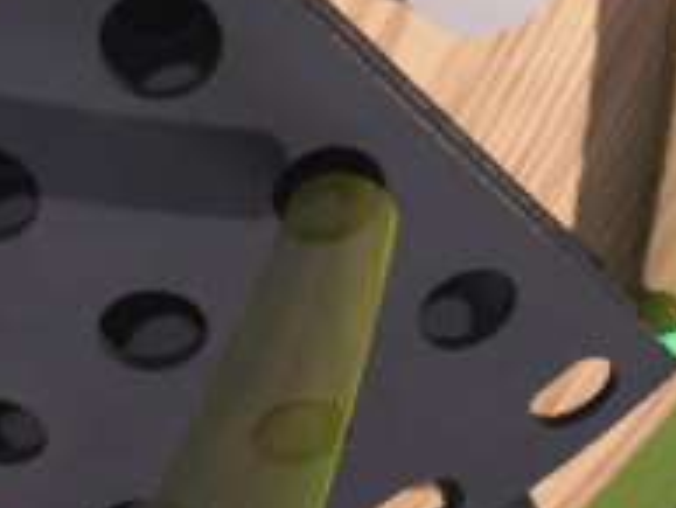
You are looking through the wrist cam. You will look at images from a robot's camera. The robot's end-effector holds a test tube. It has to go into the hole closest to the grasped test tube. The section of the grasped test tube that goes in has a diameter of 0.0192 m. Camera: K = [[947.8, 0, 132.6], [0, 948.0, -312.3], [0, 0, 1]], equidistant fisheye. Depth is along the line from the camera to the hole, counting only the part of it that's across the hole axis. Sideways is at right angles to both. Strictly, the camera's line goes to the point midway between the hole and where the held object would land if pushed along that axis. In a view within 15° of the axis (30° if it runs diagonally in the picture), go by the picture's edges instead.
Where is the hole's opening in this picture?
(329,196)
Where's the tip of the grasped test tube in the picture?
(343,215)
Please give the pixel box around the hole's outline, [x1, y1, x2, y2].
[271, 145, 386, 243]
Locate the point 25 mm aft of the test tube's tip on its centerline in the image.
(314,303)
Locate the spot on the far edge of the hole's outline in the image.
(346,238)
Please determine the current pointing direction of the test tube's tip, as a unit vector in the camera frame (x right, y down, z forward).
[0.36, -0.06, 0.93]
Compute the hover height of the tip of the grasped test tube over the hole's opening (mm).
10.2
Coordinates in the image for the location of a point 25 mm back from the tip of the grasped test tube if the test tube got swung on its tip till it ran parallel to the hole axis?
(375,296)
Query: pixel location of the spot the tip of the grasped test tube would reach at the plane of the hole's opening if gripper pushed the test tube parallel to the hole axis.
(331,187)
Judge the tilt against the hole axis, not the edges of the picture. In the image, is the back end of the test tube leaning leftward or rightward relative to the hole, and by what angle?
Leftward, 21°
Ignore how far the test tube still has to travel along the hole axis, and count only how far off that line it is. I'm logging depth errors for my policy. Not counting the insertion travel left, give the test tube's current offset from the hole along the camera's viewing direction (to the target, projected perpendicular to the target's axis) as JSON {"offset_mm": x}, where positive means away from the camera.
{"offset_mm": -1.6}
